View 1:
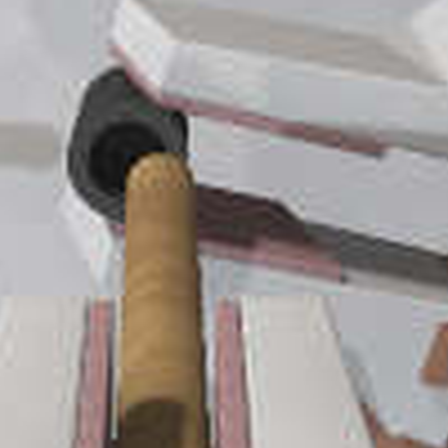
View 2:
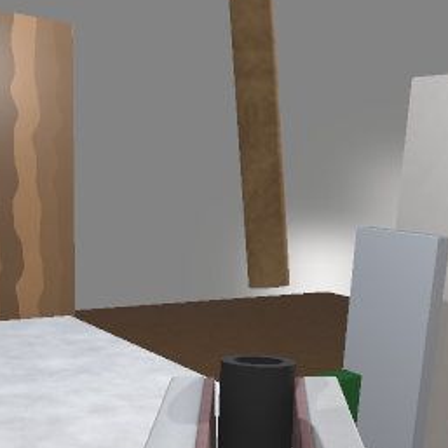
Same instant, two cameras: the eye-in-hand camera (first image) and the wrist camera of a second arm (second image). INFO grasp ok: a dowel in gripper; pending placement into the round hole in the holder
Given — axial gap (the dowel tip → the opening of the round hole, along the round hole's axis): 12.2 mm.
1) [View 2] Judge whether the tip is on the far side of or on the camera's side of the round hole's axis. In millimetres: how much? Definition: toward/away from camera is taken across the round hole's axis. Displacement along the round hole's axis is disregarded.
3.2 mm to the camera's side

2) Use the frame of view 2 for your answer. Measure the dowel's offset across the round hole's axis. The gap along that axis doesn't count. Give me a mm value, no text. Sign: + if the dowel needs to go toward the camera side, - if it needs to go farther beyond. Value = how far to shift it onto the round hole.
-3.2

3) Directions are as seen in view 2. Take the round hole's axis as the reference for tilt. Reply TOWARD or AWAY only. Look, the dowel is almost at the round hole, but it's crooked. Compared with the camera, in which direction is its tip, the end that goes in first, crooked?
AWAY

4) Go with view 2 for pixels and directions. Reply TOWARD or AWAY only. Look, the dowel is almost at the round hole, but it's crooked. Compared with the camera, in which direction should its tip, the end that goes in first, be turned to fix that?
TOWARD

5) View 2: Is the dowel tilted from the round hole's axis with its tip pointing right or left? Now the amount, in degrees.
6.6° right

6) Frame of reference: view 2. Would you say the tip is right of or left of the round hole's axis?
right

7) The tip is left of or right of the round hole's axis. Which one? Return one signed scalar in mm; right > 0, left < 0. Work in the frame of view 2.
1.1
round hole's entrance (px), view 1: (127, 161)
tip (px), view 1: (161, 185)
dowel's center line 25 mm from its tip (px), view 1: (162, 286)
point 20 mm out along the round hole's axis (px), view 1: (123, 204)
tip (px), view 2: (269, 286)
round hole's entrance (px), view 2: (258, 360)
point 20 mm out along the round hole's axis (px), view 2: (264, 235)
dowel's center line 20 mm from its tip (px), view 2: (260, 151)
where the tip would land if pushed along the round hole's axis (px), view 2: (265, 363)
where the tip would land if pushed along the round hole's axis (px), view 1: (161, 160)
